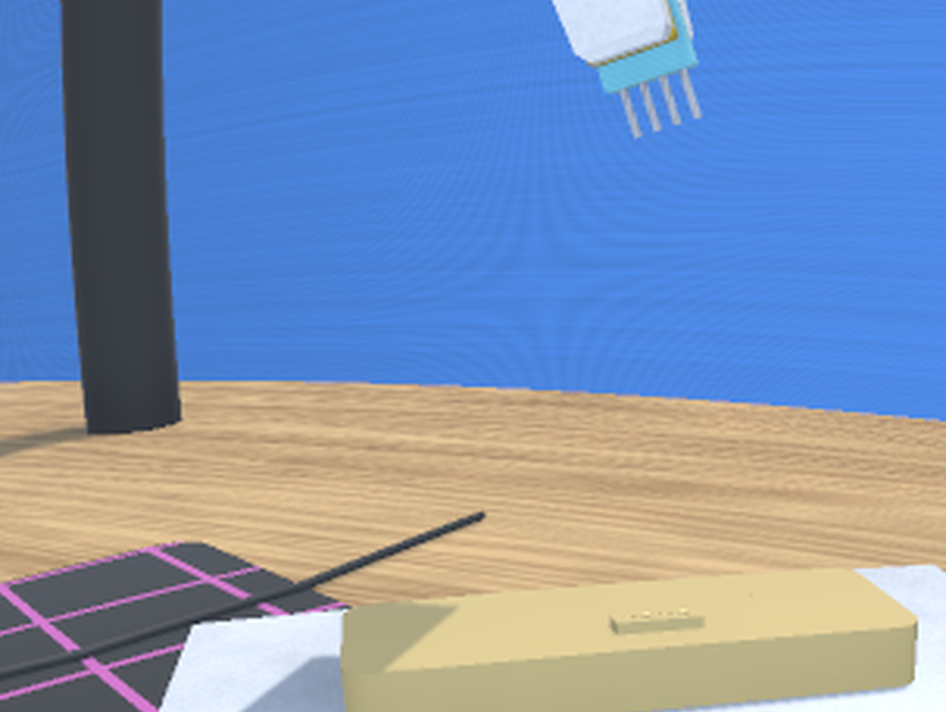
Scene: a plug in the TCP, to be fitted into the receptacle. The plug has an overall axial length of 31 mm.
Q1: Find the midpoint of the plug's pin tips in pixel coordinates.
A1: (667, 127)

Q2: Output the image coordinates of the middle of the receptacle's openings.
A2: (656, 614)

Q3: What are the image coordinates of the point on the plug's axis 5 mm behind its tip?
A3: (655, 89)

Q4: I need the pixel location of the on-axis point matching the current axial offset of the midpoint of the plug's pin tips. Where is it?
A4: (653, 132)

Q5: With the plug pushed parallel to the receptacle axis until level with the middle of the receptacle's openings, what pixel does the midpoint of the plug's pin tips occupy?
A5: (670, 634)

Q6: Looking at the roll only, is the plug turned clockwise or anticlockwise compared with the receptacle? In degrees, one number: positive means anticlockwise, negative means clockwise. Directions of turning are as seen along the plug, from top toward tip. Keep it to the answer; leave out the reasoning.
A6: -26

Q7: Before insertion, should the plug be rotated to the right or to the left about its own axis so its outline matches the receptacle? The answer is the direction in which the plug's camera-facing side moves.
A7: right

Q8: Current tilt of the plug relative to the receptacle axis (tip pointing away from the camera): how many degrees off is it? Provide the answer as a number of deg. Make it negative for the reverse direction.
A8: -2

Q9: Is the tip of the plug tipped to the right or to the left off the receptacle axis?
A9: right

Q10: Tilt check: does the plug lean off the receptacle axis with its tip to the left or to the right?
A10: right

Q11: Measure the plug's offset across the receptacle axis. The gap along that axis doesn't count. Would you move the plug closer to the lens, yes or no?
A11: No

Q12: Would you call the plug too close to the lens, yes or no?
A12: Yes

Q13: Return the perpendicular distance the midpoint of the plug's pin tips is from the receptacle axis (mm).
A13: 8.6 mm
